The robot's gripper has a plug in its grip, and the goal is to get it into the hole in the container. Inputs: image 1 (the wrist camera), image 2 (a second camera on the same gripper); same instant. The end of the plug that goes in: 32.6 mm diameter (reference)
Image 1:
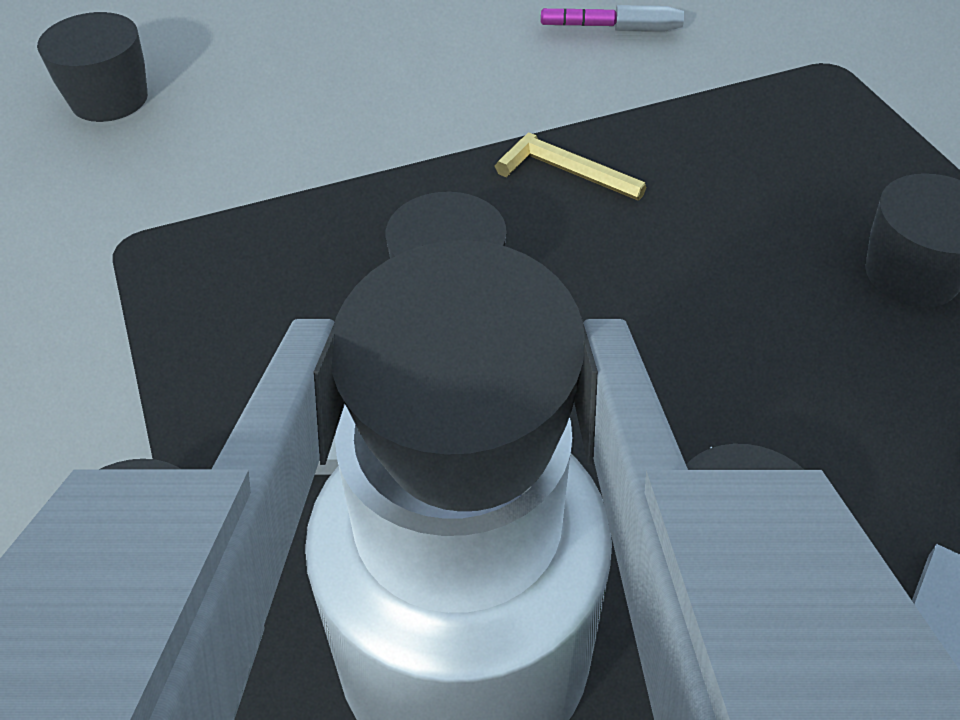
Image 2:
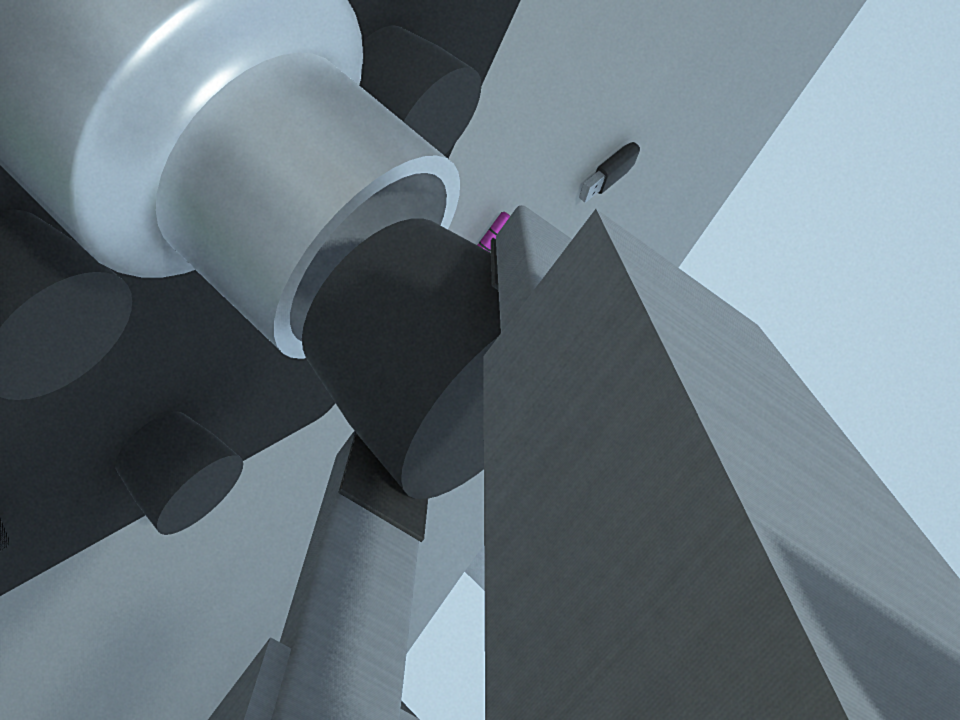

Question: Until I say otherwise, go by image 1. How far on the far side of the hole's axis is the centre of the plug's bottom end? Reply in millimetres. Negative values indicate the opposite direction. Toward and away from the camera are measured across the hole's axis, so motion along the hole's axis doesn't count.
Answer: -3.7

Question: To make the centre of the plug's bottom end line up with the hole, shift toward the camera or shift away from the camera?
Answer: away

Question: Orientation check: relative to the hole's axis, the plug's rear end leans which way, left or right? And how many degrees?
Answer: left, 3°

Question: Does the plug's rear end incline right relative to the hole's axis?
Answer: no

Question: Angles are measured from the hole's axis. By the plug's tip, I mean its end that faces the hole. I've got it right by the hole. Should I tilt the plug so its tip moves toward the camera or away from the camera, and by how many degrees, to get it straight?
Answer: Tip toward the camera, 7°

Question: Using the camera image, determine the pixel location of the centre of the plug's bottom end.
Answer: (467, 428)

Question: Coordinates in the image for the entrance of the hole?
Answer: (453, 431)

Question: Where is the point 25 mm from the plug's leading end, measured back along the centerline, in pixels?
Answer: (456, 341)

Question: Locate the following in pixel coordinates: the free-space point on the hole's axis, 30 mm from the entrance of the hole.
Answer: (447, 306)

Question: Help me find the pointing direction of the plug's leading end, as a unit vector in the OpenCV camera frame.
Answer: [0.05, 0.53, 0.84]

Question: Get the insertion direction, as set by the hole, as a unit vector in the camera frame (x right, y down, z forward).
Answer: [0.01, 0.64, 0.77]

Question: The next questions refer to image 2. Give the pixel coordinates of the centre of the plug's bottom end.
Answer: (377, 297)

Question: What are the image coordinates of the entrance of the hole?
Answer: (371, 261)

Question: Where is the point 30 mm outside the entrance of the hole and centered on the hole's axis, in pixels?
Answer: (515, 388)

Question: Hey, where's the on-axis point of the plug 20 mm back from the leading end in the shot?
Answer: (469, 381)

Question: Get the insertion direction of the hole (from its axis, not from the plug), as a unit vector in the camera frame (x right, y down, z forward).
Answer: [-0.72, -0.64, 0.26]

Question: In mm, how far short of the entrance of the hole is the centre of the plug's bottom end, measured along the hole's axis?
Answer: 5.8 mm

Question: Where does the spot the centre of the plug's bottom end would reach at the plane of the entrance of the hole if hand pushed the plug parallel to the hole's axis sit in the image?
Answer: (351, 273)

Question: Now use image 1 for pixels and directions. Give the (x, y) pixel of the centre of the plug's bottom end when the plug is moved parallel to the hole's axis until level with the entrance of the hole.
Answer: (468, 449)

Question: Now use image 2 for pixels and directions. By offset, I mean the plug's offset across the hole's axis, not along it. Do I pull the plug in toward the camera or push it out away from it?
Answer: Push it out away from the camera, 2.6 mm.
